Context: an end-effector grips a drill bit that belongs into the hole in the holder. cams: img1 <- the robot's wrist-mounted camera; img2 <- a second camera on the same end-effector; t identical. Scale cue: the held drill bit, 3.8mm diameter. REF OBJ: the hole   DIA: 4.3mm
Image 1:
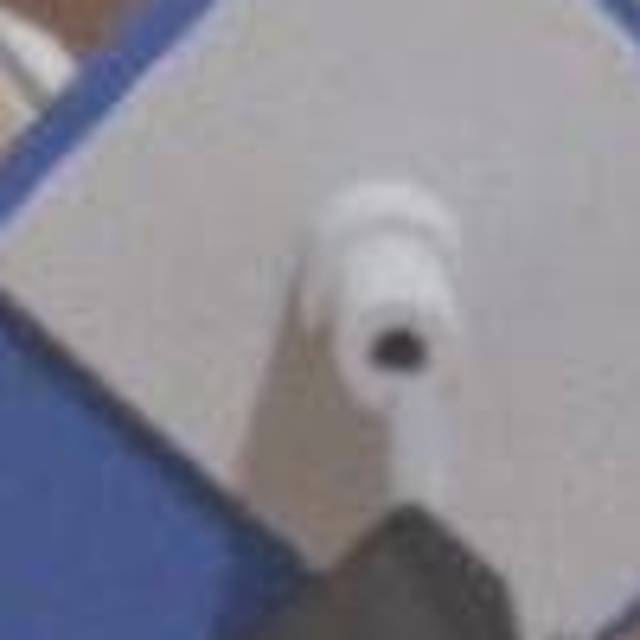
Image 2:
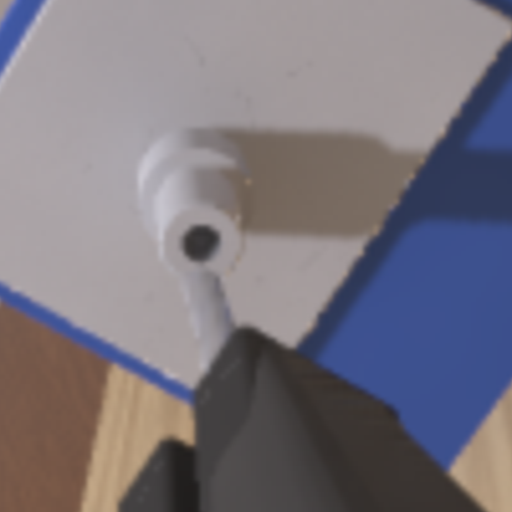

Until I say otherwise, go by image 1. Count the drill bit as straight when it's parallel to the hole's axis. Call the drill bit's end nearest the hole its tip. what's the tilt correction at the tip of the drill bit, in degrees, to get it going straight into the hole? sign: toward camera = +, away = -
-3.5°

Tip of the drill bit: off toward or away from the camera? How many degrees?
Toward, 3.5°

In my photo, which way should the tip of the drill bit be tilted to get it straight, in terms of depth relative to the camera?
Away from the camera
